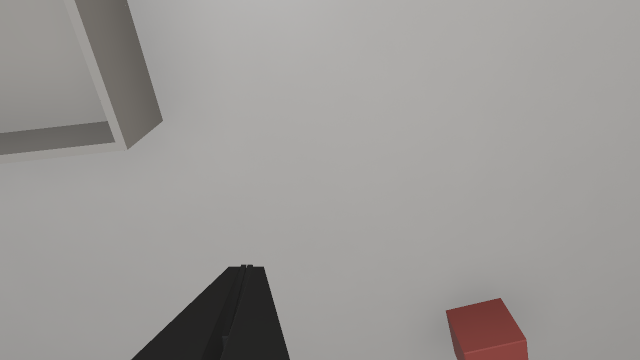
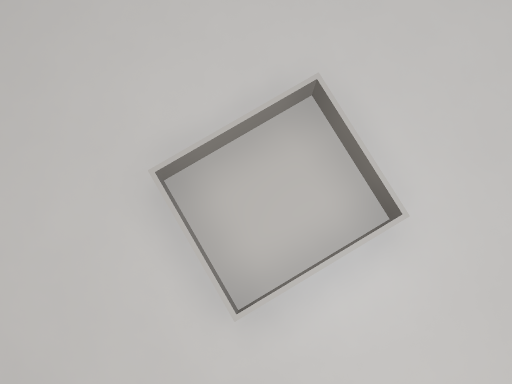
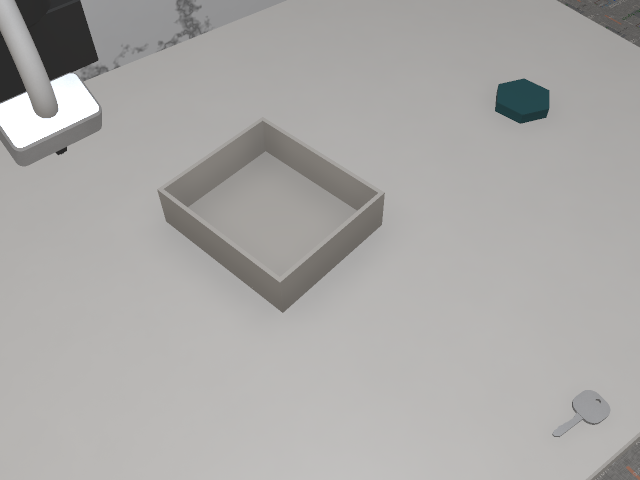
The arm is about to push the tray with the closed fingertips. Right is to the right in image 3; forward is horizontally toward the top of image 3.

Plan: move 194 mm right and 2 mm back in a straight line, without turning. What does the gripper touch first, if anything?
Nothing
